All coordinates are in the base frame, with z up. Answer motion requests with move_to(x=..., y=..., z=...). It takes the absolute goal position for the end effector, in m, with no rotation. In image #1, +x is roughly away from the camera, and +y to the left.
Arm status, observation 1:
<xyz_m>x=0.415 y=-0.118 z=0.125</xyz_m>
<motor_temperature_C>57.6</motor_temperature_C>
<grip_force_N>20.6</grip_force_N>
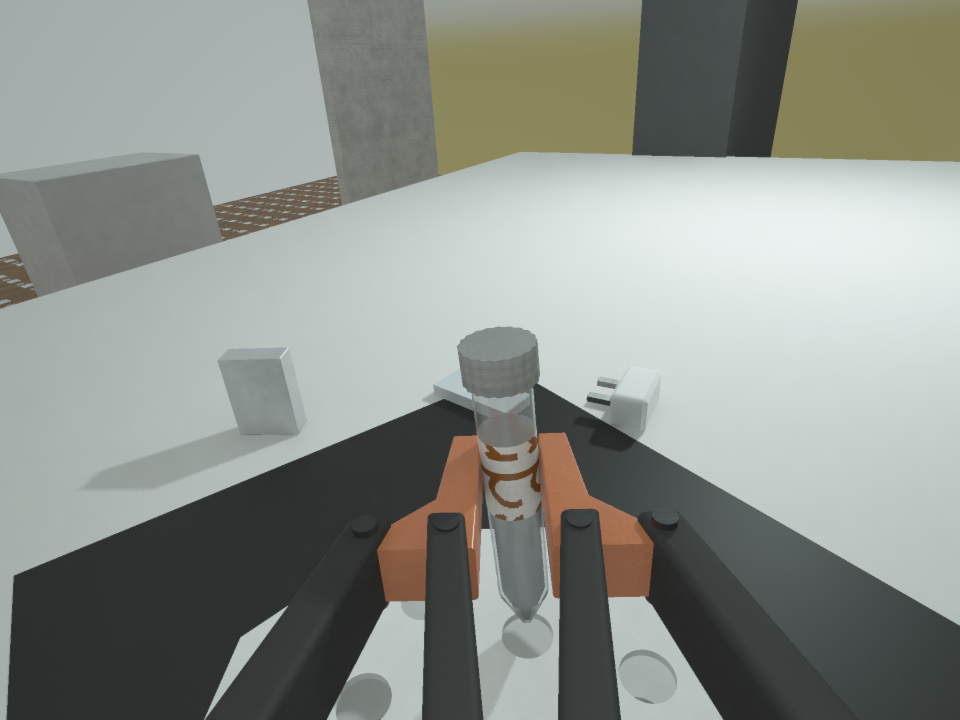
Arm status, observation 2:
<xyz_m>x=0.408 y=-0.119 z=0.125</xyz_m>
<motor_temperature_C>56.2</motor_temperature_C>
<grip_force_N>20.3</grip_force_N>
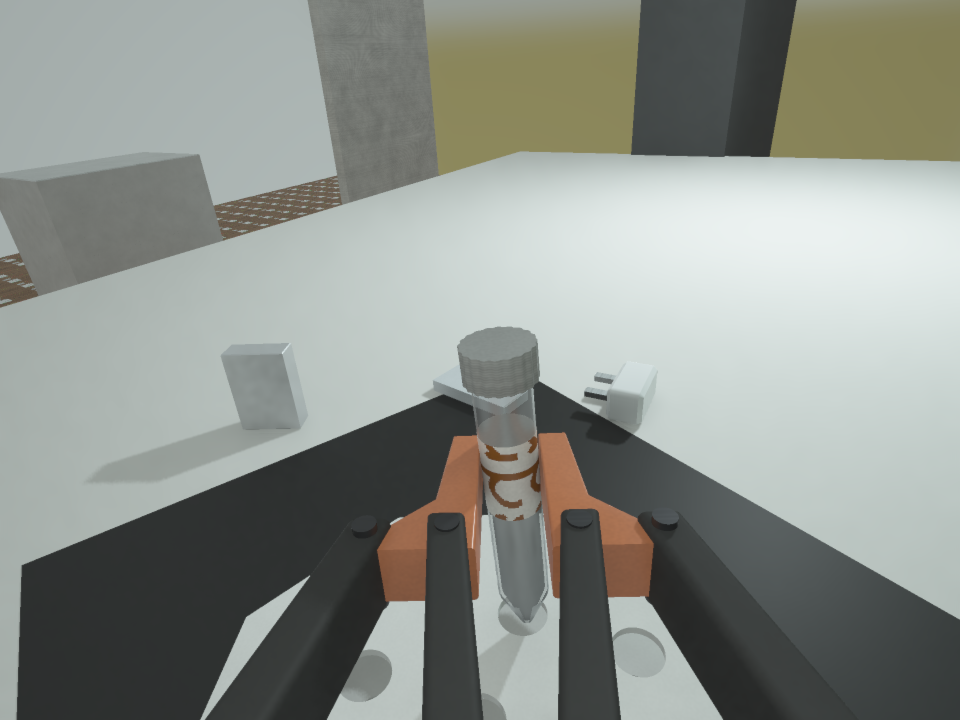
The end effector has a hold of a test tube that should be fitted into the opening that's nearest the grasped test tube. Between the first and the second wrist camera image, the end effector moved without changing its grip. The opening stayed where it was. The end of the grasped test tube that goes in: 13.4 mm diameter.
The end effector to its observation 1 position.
move_to(x=0.415, y=-0.118, z=0.125)
